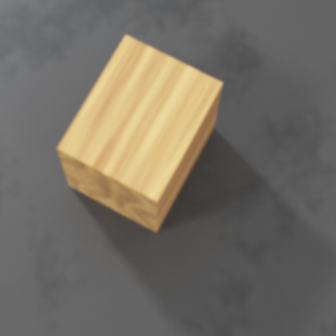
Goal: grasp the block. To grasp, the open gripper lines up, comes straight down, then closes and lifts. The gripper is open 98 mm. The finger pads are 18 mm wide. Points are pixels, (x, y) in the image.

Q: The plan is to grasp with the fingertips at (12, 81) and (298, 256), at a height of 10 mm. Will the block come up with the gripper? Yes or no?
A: Yes
